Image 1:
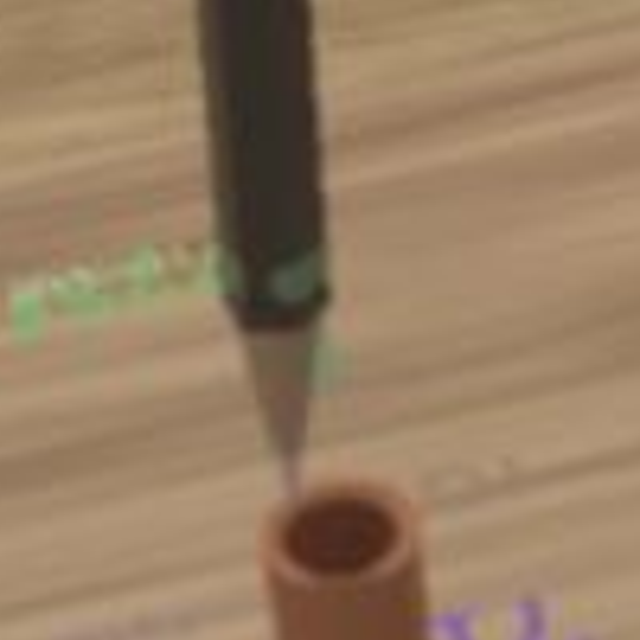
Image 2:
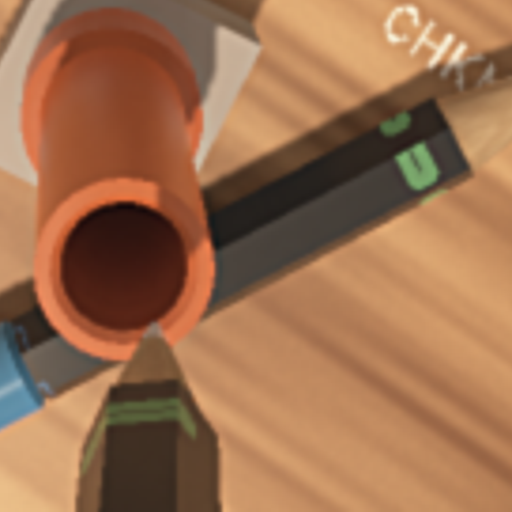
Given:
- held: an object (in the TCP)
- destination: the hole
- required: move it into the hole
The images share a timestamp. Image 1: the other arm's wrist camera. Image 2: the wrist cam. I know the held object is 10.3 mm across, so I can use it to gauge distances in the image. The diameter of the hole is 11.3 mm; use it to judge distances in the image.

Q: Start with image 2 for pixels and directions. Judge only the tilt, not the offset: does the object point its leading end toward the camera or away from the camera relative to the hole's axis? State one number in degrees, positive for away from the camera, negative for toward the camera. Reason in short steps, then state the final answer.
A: If it were straight, the object would be seen about 21° from end-on
It's seen about 21° from end-on
Its rear end leans 21 - 21 = 0°
Final answer: 0
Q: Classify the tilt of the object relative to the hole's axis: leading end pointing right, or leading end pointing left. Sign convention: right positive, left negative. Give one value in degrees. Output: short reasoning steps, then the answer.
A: Leading end at x=154, y=328
30 mm back along its center line: x=148, y=488
If it were straight, that would be at x=173, y=490
The difference has a component of 24.4 px left
At about 14.11 px/mm, that's 24.4 / 14.11 = 1.7 mm
Its rear end leans asin(1.7 / 30) = 3° that way, so its leading end points right
Final answer: +3
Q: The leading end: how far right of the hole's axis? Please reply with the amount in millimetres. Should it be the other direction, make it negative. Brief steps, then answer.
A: Leading end at x=154, y=328, hole at x=124, y=269
Gap along the axis ≈ 4.8 mm
Pushed straight in, it lands at x=152, y=307
Its miss has a component of 24.3 px right
Scale that way ≈ 11.52 px/mm
Offset = 24.3 / 11.52 = 2.1 mm
Final answer: +2.1
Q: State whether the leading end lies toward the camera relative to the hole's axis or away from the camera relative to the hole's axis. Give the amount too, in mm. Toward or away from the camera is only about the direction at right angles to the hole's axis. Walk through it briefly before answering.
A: Image 2: leading end at x=154, y=328, hole at x=124, y=269
Image 1: leading end at x=291, y=494, hole at x=339, y=530
Let g be the gap along the axis, d the offset away from image 2's camera, and s the offset to the right in image 2
s ≈ 2.1 mm
In image 2 it looks 4.9 mm out along the axis: 0.33 g + 0.94 d - 0.01 s = 4.9
In image 1 it looks 4.0 mm out along the axis: 0.75 g + 0.42 d - 0.52 s = 4.0
Solving: g = 4.8 mm, d = 3.5 mm
Final answer: 3.5 mm away
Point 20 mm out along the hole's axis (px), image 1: x=318, y=368
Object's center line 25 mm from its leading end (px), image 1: x=274, y=279
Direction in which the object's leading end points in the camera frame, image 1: [0.07, 0.86, 0.51]
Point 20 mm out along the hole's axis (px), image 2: x=131, y=361
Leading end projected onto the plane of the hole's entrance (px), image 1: x=297, y=531
